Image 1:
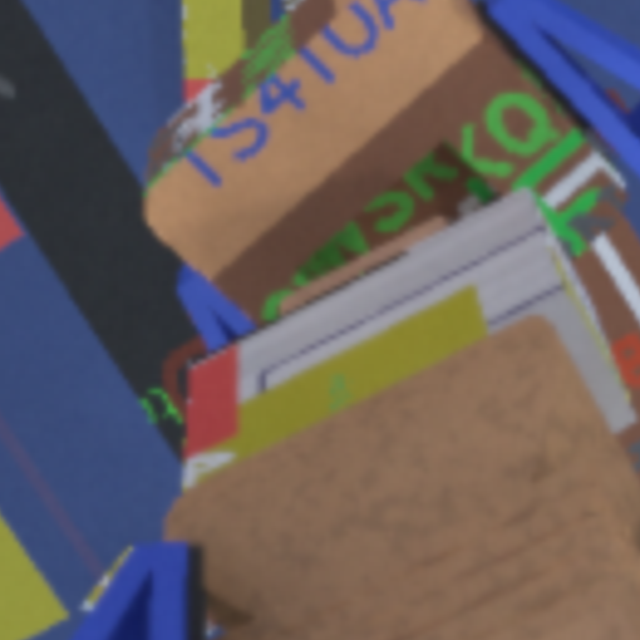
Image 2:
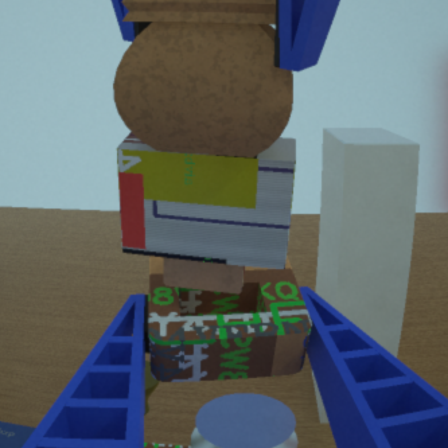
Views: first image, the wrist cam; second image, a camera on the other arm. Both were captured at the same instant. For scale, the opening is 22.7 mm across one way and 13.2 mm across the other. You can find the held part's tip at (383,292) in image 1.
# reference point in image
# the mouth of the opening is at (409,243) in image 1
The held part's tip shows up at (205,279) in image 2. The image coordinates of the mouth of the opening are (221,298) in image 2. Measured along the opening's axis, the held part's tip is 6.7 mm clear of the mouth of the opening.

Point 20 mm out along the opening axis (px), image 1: (428,323)
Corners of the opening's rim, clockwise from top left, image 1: (295,270), (445,138), (522,216), (374,344)
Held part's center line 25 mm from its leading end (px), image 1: (399,396)
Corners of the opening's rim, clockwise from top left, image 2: (178,285), (258,282), (267,312), (180,316)
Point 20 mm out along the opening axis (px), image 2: (224,236)
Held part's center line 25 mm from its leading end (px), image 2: (207,193)
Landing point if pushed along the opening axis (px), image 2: (204,298)
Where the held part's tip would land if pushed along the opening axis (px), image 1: (377,266)
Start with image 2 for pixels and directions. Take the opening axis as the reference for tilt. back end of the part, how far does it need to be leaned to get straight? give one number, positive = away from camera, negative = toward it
-2°
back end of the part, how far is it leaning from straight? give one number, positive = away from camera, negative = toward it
+2°
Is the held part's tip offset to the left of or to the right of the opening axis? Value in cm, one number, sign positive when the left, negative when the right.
0.44
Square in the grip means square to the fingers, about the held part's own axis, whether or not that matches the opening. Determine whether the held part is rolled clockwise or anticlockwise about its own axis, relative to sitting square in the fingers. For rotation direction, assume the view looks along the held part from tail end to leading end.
Anticlockwise
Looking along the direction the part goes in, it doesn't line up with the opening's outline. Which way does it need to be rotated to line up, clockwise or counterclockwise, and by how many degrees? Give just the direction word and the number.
counterclockwise 14
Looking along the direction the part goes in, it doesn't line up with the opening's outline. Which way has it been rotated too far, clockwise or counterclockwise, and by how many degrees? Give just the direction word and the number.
clockwise 14
